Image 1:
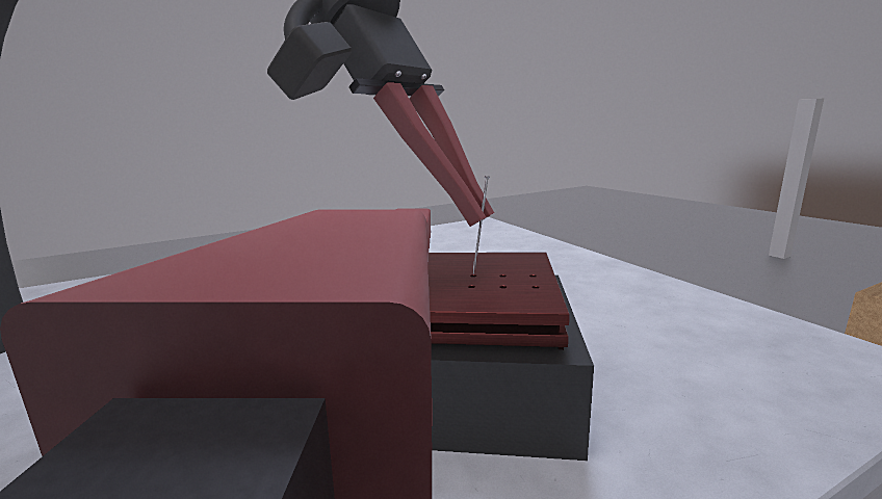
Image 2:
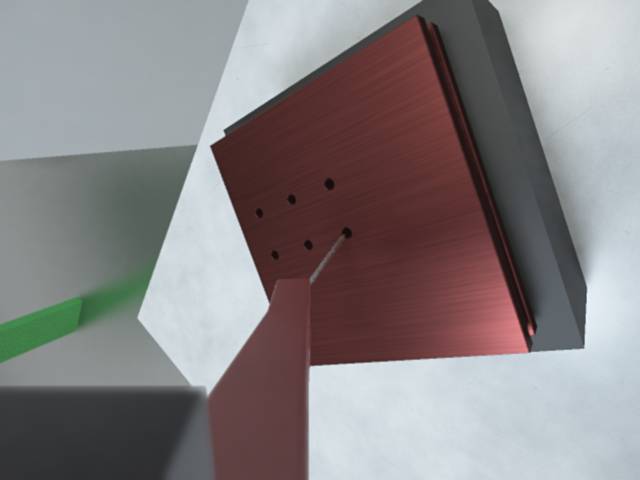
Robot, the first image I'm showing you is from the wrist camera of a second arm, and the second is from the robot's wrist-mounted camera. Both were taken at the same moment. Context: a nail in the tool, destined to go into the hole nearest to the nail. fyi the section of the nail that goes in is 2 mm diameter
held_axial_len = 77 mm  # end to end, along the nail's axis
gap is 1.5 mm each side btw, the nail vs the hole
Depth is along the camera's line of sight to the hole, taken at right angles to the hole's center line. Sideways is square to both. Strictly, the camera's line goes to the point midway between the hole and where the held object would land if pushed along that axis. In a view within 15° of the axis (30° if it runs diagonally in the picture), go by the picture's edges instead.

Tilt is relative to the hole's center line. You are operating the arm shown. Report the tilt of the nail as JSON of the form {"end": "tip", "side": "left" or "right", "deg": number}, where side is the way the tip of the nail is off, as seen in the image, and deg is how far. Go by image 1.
{"end": "tip", "side": "left", "deg": 9}
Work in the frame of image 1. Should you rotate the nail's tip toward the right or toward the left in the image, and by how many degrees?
Toward the right, 9°
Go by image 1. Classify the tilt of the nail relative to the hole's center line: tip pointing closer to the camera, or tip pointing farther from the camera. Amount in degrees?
closer, 22°
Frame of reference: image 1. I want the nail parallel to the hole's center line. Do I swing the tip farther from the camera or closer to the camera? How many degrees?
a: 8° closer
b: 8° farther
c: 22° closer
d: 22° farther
d
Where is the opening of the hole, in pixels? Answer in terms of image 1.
(473, 275)
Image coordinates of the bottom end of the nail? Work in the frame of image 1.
(473, 274)
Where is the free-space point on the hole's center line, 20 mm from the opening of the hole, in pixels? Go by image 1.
(472, 250)
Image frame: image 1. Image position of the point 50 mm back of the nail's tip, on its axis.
(482, 210)
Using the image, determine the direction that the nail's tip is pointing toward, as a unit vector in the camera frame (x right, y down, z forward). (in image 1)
[-0.15, 0.99, -0.07]
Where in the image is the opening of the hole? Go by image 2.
(346, 233)
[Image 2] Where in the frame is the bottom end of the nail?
(345, 234)
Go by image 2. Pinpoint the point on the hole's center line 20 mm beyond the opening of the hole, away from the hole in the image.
(321, 245)
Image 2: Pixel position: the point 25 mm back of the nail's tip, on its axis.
(316, 273)
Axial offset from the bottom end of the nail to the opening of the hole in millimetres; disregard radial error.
1 mm
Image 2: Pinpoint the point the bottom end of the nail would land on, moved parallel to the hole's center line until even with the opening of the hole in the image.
(346, 233)
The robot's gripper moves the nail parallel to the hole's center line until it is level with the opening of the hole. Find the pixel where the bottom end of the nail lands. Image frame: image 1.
(473, 275)
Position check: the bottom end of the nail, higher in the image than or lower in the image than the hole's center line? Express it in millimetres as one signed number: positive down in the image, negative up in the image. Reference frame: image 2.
0
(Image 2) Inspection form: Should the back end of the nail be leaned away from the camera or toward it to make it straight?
The back end should be leaned 12° toward the camera.
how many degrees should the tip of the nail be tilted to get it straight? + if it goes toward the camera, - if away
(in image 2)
-12°
